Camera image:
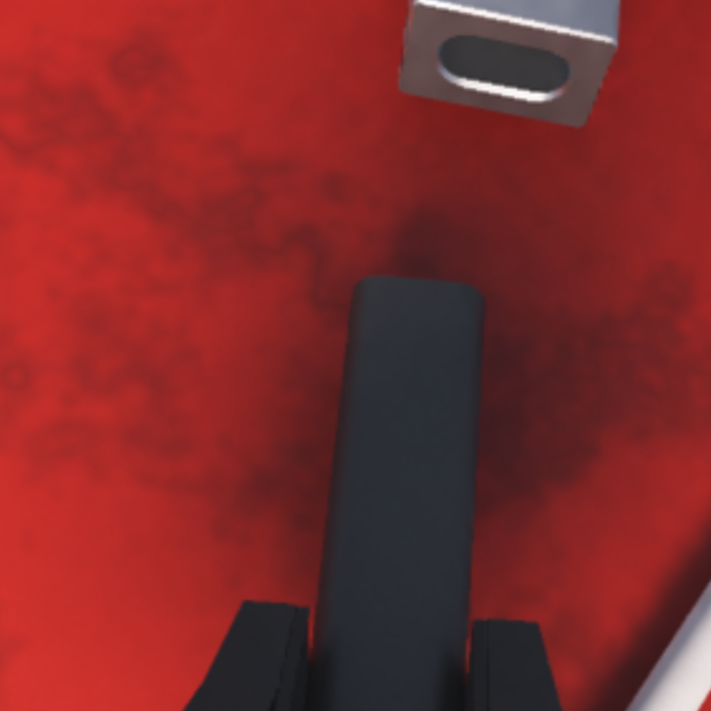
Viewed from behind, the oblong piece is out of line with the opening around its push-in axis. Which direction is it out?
Counterclockwise
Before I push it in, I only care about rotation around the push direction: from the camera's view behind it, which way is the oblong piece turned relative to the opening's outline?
Counterclockwise
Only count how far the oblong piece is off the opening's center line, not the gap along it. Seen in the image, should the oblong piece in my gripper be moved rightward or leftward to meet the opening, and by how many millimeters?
Rightward, 9.8 mm
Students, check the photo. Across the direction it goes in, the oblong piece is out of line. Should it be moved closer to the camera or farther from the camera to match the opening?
Closer
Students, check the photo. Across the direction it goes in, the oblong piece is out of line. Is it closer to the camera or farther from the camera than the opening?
Farther
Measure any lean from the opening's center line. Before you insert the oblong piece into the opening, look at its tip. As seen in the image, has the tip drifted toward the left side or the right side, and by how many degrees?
The left side, 2 degrees
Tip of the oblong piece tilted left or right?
Left
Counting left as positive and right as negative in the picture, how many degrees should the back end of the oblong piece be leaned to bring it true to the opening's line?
2°
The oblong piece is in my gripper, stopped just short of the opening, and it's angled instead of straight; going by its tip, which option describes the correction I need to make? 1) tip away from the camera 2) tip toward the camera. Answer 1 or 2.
2
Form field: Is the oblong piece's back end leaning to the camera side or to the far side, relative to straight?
The back end leans 8° to the camera side.
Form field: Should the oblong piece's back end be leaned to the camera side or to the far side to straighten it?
The back end should be leaned 8° to the far side.
